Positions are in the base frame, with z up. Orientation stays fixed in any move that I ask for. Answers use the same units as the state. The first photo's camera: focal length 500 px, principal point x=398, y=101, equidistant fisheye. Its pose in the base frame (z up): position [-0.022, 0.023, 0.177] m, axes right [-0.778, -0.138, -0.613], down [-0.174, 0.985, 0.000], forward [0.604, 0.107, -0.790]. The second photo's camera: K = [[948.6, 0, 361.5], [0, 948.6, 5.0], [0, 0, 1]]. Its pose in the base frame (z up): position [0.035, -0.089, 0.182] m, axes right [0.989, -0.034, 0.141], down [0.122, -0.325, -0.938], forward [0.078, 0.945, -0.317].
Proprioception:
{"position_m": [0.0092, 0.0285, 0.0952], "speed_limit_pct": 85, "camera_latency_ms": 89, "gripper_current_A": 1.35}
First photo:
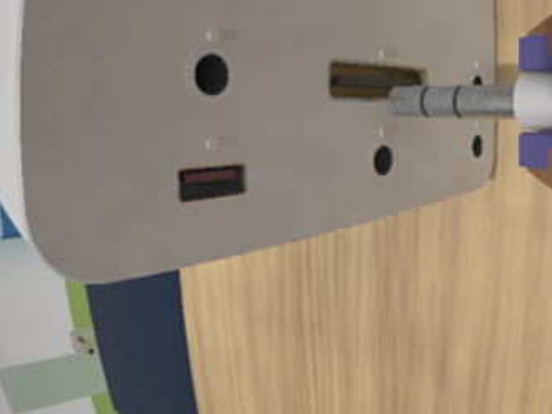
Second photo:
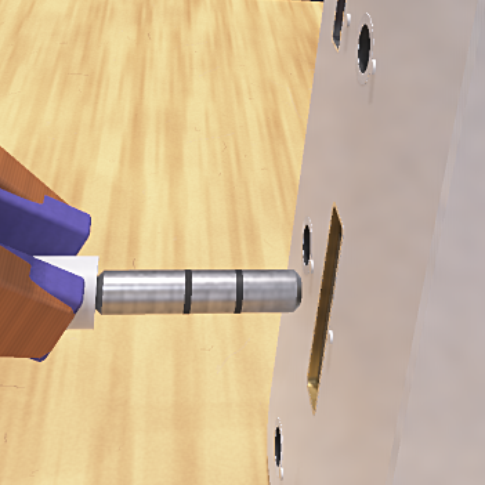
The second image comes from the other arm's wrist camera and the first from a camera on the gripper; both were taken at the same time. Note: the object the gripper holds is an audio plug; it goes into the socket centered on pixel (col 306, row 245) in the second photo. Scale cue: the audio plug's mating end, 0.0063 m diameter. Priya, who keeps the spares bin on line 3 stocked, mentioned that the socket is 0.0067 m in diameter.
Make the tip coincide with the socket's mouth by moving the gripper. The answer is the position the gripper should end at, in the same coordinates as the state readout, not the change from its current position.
[0.0101, 0.0416, 0.0948]
